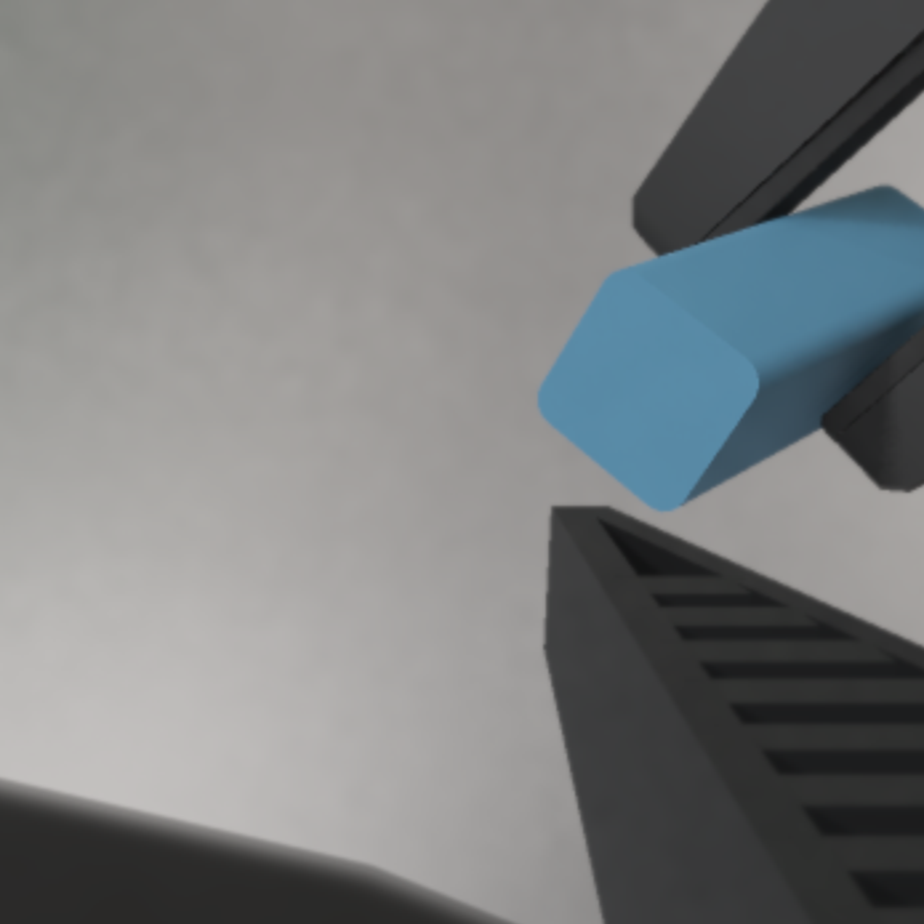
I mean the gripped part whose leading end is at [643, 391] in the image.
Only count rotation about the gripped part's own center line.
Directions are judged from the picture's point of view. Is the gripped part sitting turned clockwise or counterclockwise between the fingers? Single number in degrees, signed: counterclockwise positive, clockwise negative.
9
